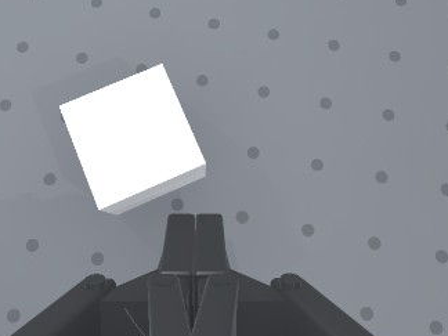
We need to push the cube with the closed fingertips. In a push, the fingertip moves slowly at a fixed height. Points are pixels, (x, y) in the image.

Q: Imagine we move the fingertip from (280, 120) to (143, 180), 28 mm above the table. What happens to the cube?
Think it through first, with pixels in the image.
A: In the image, it goes mostly left.
The center of mass is at (138, 144). Projected to the push's height, it's at (133, 137).
The push's line passes below the center of mass.
Pushing left, below the center of mass, turns it clockwise.
Answer: It slides, and turns clockwise by about 50° (seen from above).
